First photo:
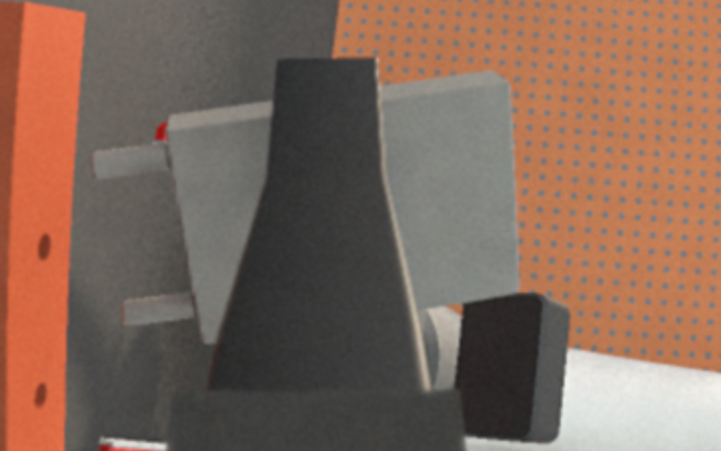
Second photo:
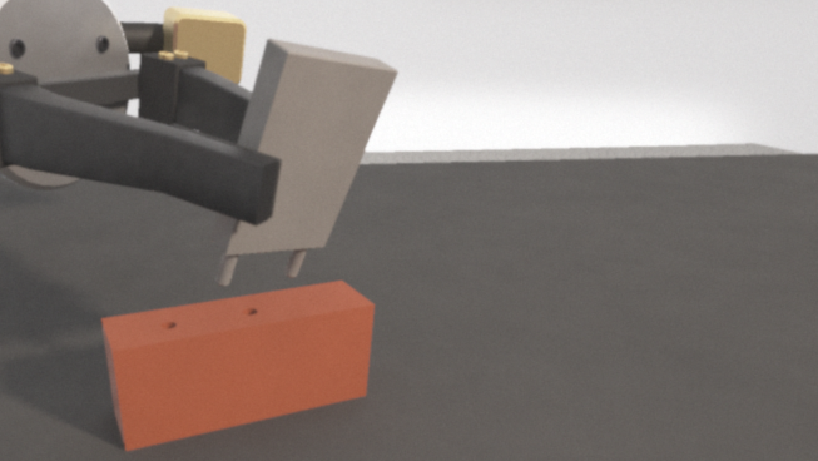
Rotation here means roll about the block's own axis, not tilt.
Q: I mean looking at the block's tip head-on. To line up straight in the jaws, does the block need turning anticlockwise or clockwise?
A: clockwise
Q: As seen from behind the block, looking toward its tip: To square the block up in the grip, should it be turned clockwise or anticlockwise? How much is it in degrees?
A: 23° anticlockwise
